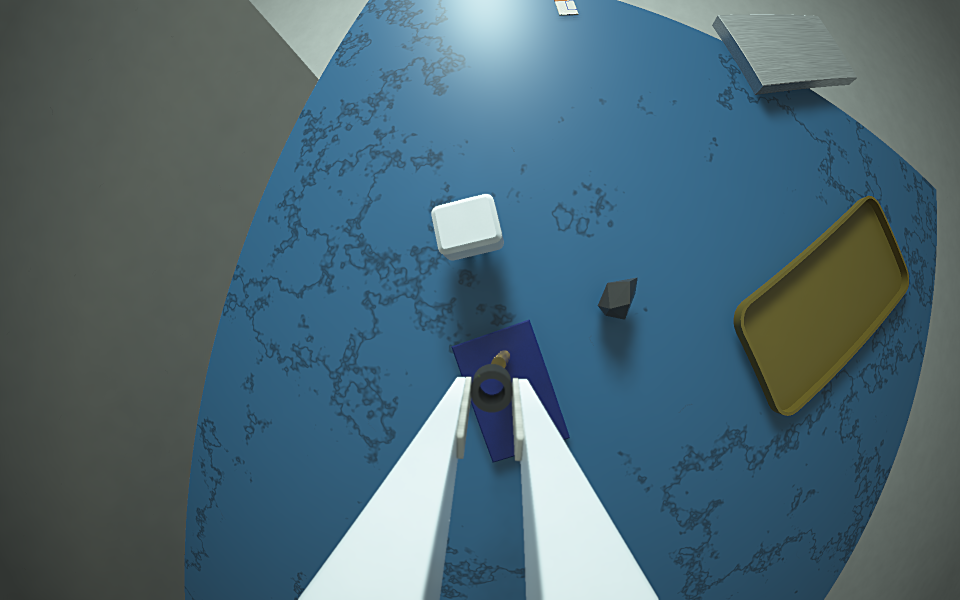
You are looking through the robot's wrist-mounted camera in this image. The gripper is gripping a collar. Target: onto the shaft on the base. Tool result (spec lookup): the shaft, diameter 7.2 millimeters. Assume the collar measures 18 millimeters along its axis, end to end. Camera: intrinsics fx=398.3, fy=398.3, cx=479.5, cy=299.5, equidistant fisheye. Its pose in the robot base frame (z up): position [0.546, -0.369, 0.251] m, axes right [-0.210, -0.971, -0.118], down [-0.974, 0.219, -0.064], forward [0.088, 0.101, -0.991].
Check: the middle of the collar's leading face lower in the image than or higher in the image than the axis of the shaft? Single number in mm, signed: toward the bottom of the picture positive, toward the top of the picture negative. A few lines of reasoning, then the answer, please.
Leading end at [492, 382], shaft at [498, 364]
Gap along the axis ≈ 22.0 mm
Pushed straight on, it lands at [495, 376]
Its miss has a component of 12.2 px toward the bottom of the picture
Scale that way ≈ 2.03 px/mm
Offset = 12.2 / 2.03 = 6.0 mm
Final answer: 6.0
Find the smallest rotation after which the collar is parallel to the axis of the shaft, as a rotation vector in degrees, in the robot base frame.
[-4, 4, 0]
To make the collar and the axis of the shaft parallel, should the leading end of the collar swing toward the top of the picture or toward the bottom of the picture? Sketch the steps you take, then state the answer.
Leading end at [492, 382]
10 mm back along its center line: [491, 387]
If it were straight, that would be at [489, 386]
The difference has a component of 1.3 px toward the bottom of the picture
At about 2.4 px/mm, that's 1.3 / 2.4 = 0.5 mm
Its back end leans asin(0.5 / 10) = 3° that way, so its leading end points toward the top of the picture
Final answer: down
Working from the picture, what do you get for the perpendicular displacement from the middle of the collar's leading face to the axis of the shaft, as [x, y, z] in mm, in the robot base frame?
[5.6, -2.5, 0.0]
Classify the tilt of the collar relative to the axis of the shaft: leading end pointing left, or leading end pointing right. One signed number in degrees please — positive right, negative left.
-5
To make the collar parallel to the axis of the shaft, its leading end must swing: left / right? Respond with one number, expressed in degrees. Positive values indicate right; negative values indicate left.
5
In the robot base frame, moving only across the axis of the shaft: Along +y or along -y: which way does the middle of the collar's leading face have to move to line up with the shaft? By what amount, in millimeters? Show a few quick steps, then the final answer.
Move right ≈ 1.2 mm, along [-0.21, -0.98, 0.00]
Move toward the bottom of the picture ≈ -6.0 mm, along [-0.98, 0.21, 0.00]
y: 1.2 × -0.98 + -6.0 × 0.21 = -2.4 mm
Final answer: 2.4 mm -y
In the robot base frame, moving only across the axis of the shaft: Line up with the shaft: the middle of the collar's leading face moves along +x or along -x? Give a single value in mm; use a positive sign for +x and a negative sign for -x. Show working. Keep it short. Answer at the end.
Move right ≈ 1.2 mm, along [-0.21, -0.98, 0.00]
Move toward the bottom of the picture ≈ -6.0 mm, along [-0.98, 0.21, 0.00]
x: 1.2 × -0.21 + -6.0 × -0.98 = 5.6 mm
Final answer: 5.6
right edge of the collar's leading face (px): [511, 382]
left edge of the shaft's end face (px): [491, 364]
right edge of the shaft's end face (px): [505, 364]
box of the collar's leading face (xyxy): [472, 363, 511, 401]
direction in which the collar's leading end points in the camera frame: [0.04, 0.01, 1.00]
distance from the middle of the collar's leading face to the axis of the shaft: 6.2 mm
